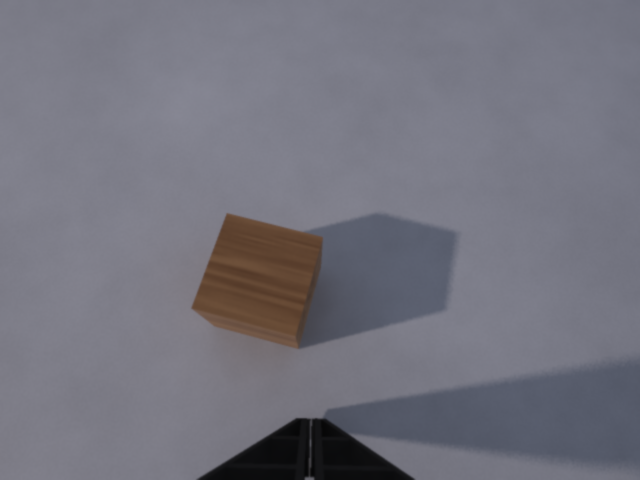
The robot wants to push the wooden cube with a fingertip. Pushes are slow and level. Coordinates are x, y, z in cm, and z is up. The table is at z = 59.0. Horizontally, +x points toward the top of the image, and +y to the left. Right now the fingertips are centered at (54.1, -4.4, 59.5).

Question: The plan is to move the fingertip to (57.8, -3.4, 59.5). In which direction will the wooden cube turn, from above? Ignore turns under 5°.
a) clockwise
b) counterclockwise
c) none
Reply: b
